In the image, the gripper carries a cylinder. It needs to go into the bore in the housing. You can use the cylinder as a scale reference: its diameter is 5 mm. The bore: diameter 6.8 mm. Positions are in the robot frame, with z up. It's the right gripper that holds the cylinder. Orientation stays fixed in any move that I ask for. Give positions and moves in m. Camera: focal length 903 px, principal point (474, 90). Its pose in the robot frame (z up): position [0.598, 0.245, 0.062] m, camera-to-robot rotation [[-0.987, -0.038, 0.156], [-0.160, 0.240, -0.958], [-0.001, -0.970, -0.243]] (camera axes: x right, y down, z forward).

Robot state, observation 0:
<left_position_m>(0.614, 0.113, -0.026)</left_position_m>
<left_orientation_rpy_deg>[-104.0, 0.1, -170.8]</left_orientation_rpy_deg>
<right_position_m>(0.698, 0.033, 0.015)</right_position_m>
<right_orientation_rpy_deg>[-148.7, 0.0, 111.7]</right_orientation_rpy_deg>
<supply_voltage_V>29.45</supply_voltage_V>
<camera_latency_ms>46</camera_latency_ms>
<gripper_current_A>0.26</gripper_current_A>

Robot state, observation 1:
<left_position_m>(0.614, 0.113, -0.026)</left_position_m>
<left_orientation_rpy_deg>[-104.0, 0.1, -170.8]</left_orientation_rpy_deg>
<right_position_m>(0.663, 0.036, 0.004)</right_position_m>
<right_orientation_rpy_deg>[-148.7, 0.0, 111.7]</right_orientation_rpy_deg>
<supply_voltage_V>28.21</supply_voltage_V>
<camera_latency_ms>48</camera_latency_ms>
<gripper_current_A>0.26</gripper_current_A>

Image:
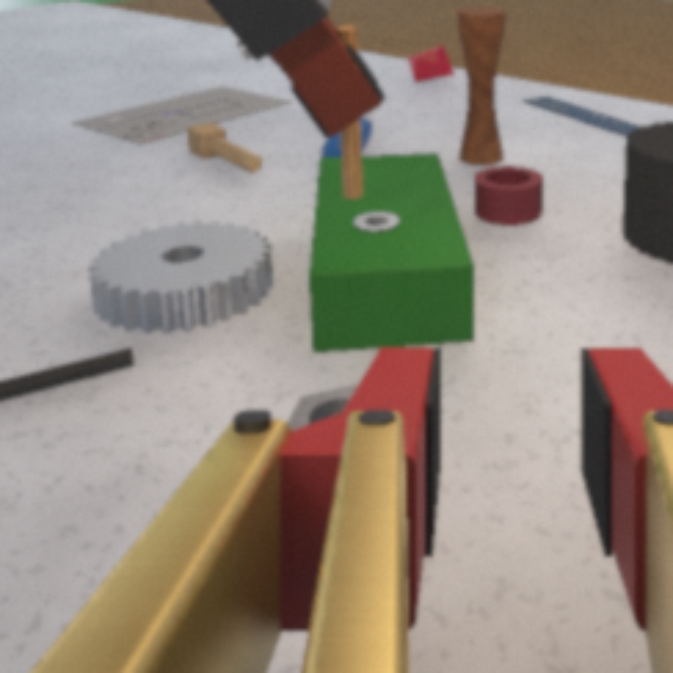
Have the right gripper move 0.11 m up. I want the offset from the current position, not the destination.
(0.000, 0.000, 0.110)
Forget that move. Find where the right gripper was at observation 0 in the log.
(0.698, 0.033, 0.015)
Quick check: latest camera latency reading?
48 ms
